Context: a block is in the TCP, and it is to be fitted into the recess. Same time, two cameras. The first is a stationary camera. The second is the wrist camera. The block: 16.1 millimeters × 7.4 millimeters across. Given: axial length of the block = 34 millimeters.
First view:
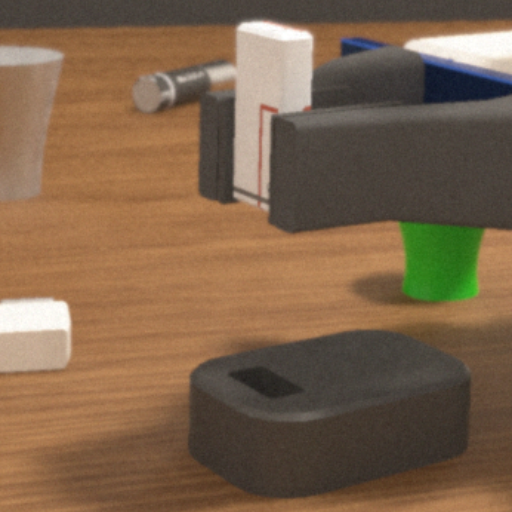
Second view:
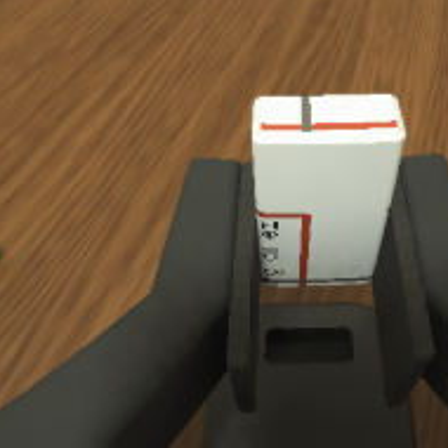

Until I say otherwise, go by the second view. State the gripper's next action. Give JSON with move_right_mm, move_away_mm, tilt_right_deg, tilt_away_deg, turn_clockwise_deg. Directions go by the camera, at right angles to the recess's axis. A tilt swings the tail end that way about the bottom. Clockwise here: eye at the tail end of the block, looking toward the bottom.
{"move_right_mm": 0.2, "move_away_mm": 0.0, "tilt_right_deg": 0, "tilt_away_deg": 0, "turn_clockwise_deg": 0}
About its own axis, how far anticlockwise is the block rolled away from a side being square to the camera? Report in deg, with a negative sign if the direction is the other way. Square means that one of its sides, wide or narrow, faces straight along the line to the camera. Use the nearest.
6
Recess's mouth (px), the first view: (265, 382)
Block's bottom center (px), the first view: (270, 206)
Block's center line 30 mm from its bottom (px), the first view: (273, 48)
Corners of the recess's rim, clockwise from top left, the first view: (224, 373), (261, 365), (308, 391), (270, 399)
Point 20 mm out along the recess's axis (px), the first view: (268, 279)
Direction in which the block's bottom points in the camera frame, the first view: [-0.03, 0.99, 0.10]
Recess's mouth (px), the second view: (309, 345)
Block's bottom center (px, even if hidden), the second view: (315, 267)
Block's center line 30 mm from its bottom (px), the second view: (326, 137)
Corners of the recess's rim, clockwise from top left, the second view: (265, 328), (351, 326), (354, 361), (264, 363)
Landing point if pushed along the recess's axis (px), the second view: (308, 345)
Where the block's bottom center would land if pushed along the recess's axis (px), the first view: (266, 382)
